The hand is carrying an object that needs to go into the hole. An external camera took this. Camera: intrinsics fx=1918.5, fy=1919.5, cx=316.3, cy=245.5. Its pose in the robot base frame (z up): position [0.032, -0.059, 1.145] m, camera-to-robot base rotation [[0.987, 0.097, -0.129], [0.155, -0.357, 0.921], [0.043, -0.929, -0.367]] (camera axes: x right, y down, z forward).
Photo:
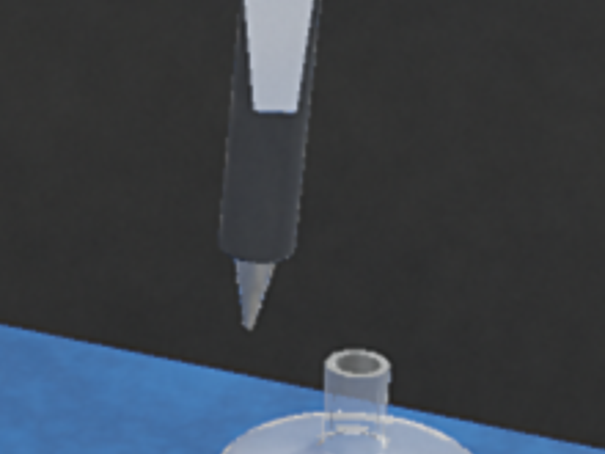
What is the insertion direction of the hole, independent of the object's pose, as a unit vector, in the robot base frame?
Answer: [0.00, 0.00, -1.00]

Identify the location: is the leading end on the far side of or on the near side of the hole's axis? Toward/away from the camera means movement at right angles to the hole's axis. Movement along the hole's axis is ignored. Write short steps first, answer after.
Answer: Leading end at (248, 326), hole at (357, 363)
Gap along the axis ≈ 0.2 mm
Pushed straight in, it lands at (248, 327)
Its miss has a component of 31.3 px to the far side
Scale that way ≈ 1.78 px/mm
Offset = 31.3 / 1.78 = 17.6 mm
Answer: far side

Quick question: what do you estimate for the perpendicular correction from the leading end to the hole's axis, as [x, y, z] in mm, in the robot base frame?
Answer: [28.2, -13.7, 0.0]

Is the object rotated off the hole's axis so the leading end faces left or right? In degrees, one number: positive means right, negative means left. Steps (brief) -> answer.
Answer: Leading end at (248, 326)
50 mm back along its center line: (267, 128)
If it were straight, that would be at (255, 127)
The difference has a component of 12.8 px right
At about 4.38 px/mm, that's 12.8 / 4.38 = 2.9 mm
Its top leans asin(2.9 / 50) = 3° that way, so its leading end points left
Answer: -3

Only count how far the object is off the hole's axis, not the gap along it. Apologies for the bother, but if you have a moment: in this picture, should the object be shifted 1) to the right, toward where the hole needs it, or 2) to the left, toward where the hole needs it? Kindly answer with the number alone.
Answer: 1

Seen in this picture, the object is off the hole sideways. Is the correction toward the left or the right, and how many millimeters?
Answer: Toward the right, 26.0 mm

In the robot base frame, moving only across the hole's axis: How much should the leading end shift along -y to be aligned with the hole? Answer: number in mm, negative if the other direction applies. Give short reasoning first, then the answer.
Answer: Move right ≈ 26.0 mm, along [0.99, 0.14, 0.00]
Move to the far side ≈ -17.6 mm, along [-0.14, 0.99, 0.00]
y: 26.0 × 0.14 + -17.6 × 0.99 = -13.8 mm
Answer: 13.8

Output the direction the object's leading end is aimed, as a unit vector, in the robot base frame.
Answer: [-0.06, 0.00, -1.00]
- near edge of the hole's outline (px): (358, 374)
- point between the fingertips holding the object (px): (276, 92)
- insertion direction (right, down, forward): [-0.04, 0.93, 0.37]
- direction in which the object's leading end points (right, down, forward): [-0.10, 0.92, 0.38]
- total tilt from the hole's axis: 3°
